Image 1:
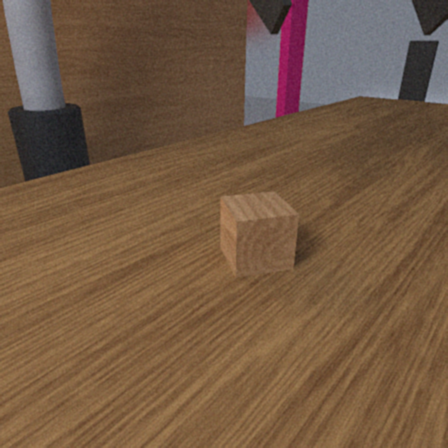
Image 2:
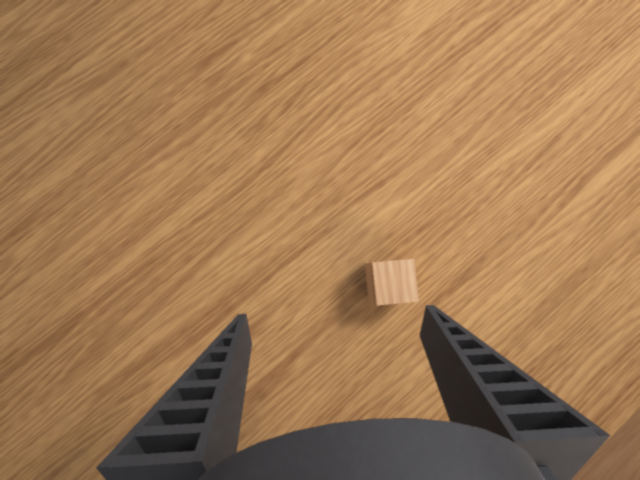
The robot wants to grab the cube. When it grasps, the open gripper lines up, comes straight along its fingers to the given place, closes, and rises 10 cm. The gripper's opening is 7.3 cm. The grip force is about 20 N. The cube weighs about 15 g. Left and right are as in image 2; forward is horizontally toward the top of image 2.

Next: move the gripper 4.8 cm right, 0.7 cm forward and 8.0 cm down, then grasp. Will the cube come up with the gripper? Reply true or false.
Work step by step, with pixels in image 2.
Open fingertips: (343, 294) and (447, 289)
Their height above the table: 2.7 cm
Way in: clear.
The fingers overlap it by 0.7 cm from their tips.
Width at the pads: 2.9 cm
Once gripped, the pads press on it head-on.
Weight: about 15 g
Center of mass: (390, 280)
The pads can hold that.
Answer: true

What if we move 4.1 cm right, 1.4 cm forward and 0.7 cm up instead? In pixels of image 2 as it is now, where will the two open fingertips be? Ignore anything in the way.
(348, 295) and (526, 287)

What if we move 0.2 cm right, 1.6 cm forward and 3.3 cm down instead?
(266, 285) and (403, 279)
